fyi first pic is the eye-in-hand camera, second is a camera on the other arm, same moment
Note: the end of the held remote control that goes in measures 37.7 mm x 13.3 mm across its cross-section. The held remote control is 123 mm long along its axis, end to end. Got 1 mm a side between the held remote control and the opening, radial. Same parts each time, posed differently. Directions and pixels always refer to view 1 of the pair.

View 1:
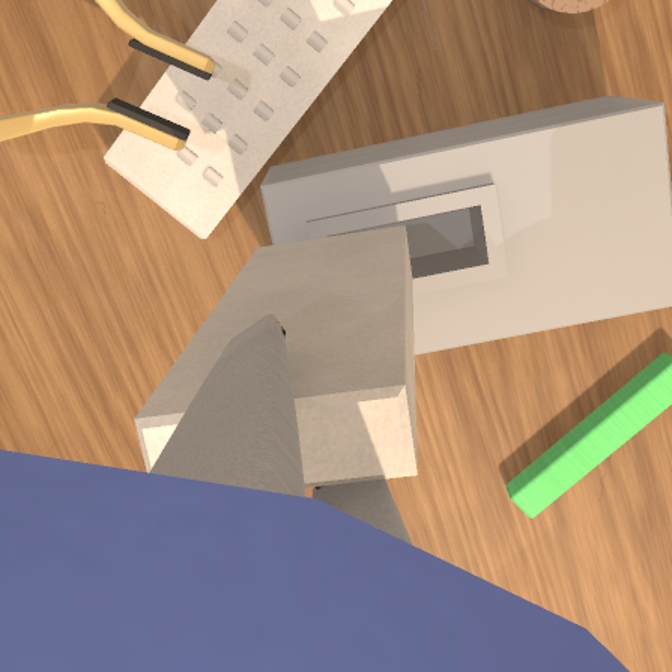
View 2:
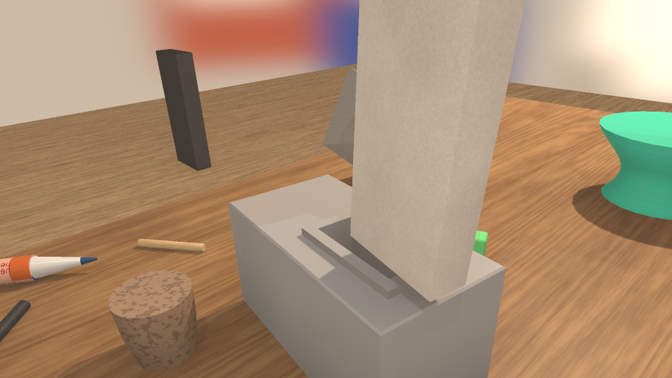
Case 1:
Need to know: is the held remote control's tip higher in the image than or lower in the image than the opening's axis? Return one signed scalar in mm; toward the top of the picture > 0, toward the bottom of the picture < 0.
-2.4
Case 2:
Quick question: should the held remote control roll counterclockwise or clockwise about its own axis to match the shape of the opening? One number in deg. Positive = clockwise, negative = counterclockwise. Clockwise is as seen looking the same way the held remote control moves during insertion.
-2
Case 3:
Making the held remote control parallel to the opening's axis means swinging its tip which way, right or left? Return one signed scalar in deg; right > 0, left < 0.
-4
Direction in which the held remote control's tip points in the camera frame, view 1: [0.10, -0.35, 0.93]

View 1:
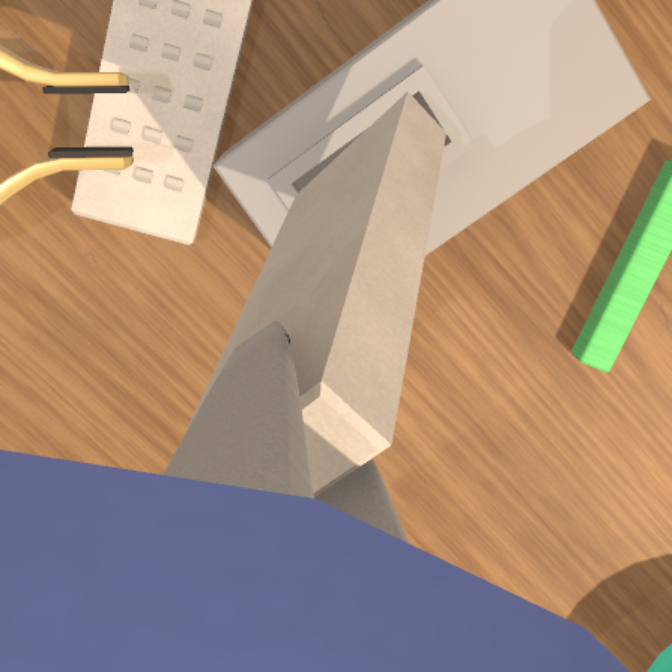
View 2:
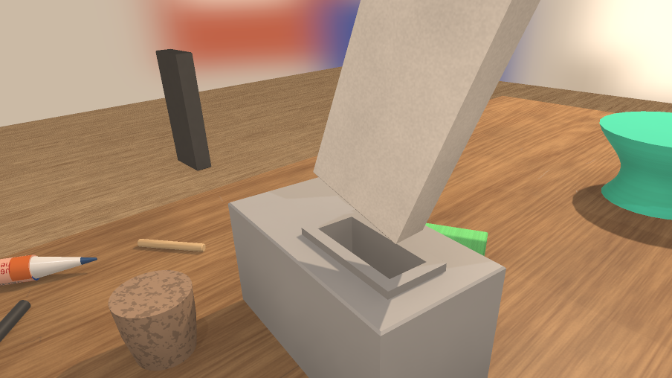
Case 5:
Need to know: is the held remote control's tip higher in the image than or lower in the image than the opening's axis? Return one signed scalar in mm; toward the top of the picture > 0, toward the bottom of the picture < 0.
1.2
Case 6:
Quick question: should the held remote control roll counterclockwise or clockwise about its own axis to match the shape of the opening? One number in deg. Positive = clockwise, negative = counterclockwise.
10
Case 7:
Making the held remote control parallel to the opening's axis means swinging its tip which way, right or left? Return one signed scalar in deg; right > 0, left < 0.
-11
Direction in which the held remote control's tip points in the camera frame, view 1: [0.18, -0.57, 0.80]

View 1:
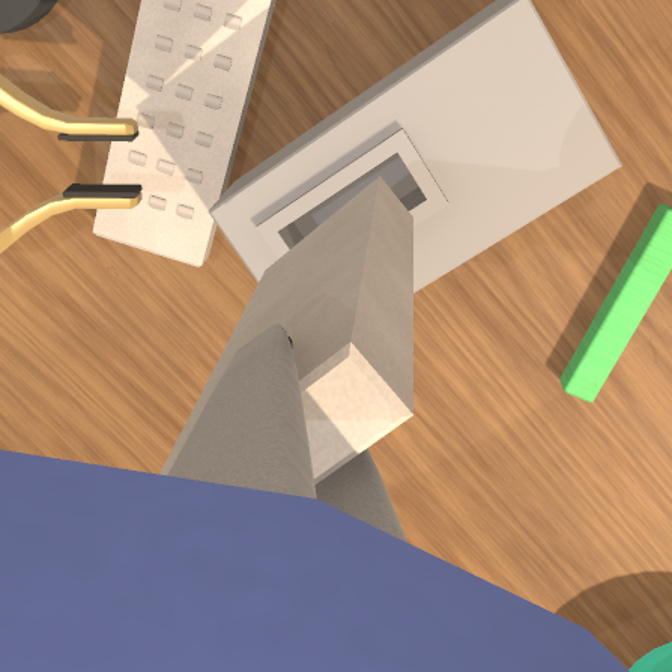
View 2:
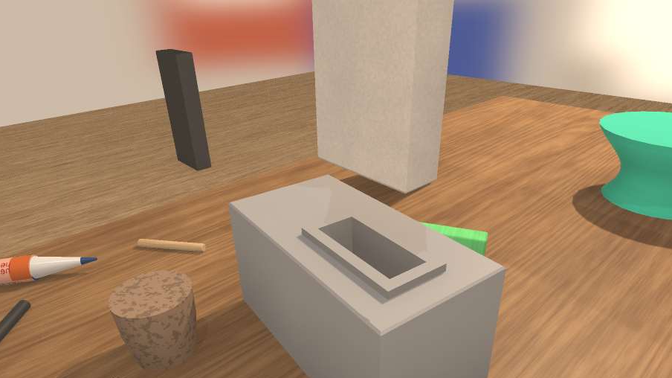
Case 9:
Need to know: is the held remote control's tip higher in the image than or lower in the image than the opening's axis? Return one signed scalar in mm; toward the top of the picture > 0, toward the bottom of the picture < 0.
-1.4
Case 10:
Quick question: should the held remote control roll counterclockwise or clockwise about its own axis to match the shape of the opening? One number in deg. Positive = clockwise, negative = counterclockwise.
6
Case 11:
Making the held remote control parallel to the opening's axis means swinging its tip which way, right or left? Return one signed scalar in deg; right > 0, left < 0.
-1
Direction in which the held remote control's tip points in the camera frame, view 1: [0.11, -0.40, 0.91]
